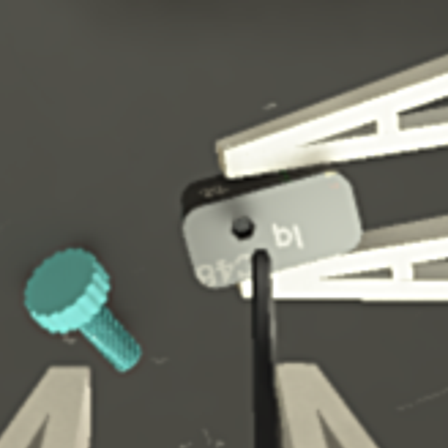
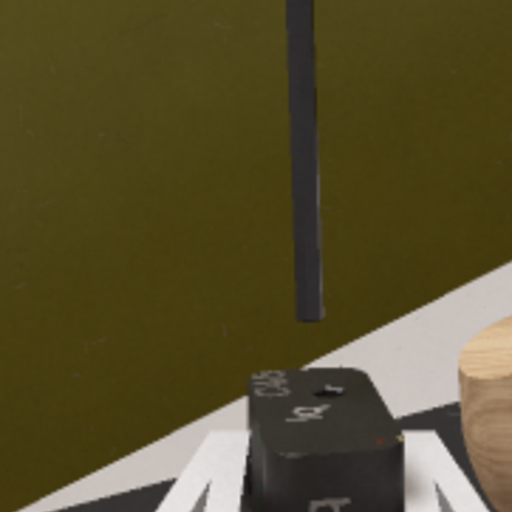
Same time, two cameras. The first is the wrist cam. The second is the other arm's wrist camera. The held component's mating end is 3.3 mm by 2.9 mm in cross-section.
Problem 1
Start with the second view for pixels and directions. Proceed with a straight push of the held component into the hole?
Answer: Not yet. Tilt the held component's tail end 4° closer to the camera, pivoting on its tip. Twist it 17° counterclockwise, as seen from its tail end. Shift the held component 2.0 mm right and 1.9 mm farther from the camera. Then slide it straight in.
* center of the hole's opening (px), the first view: (243, 229)
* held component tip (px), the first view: (260, 256)
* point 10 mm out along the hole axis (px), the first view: (247, 248)
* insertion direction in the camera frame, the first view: [-0.03, -0.24, 0.97]
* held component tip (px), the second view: (309, 320)
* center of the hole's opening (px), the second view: (328, 392)
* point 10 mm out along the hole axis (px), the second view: (327, 308)
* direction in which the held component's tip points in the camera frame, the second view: [0.03, 1.00, 0.06]
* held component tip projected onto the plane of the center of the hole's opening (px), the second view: (311, 397)
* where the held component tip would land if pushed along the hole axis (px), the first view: (256, 238)
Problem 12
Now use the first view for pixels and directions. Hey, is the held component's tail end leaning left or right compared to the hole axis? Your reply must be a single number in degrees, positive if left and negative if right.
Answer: 4
